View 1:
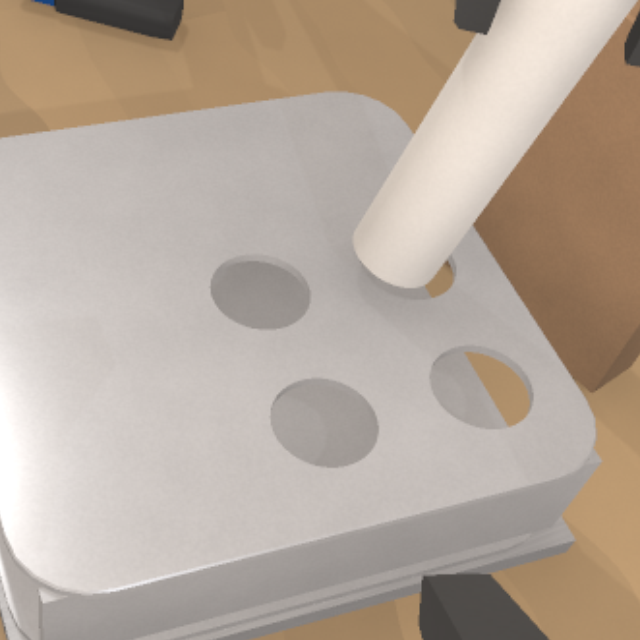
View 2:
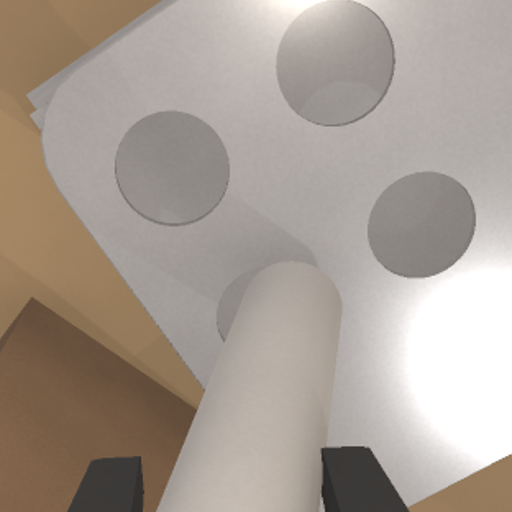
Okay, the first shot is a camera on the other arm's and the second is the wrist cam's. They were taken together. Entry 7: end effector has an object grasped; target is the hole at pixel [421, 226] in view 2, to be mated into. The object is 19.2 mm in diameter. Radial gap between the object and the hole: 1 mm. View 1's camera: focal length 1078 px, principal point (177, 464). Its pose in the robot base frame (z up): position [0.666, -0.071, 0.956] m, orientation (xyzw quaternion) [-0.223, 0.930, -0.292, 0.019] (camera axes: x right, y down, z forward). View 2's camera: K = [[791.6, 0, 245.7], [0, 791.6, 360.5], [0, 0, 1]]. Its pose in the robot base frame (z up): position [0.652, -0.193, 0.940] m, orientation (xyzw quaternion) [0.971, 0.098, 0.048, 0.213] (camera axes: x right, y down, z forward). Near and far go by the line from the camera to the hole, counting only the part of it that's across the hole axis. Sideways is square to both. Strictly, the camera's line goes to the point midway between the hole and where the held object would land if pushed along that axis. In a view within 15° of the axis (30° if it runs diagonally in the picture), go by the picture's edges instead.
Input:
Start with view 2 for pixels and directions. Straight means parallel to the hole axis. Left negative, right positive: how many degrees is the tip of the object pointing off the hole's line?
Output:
11°
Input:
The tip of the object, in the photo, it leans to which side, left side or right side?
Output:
right
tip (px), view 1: (394, 252)
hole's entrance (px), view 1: (260, 291)
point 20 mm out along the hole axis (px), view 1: (277, 220)
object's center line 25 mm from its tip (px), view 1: (454, 164)
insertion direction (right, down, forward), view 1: [-0.10, 0.55, 0.83]
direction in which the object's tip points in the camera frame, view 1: [-0.30, 0.52, 0.80]
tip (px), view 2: (292, 308)
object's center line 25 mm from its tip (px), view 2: (276, 368)
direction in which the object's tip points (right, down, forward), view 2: [0.15, -0.46, 0.88]
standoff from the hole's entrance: 5.6 mm
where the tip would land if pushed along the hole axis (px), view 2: (289, 298)
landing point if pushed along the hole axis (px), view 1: (387, 271)
